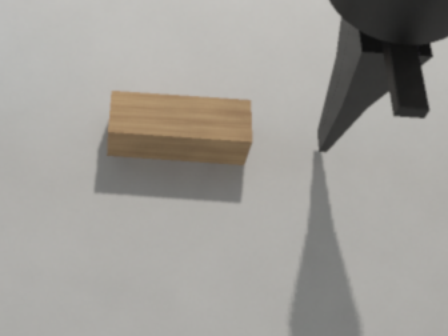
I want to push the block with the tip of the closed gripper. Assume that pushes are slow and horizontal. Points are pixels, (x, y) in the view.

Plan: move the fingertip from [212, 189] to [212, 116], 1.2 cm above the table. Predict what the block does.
It slides, and turns counterclockwise by about 40° (seen from above).
